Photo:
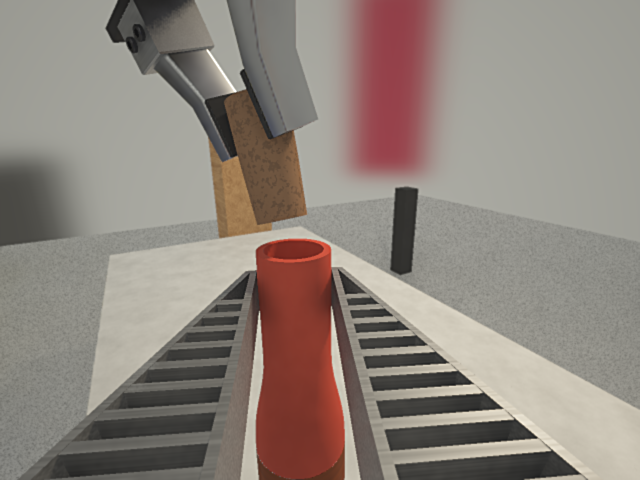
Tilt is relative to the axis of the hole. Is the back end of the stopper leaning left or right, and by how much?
Left, 9.7°

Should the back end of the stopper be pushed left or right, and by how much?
Right, 9.7°

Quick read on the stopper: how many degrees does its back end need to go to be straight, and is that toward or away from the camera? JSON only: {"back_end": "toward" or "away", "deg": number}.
{"back_end": "toward", "deg": 11.7}

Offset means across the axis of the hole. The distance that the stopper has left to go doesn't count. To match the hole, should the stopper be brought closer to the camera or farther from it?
Closer

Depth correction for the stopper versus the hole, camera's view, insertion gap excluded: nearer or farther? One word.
nearer

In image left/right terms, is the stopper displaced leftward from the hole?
Yes

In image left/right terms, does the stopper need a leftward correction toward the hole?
No
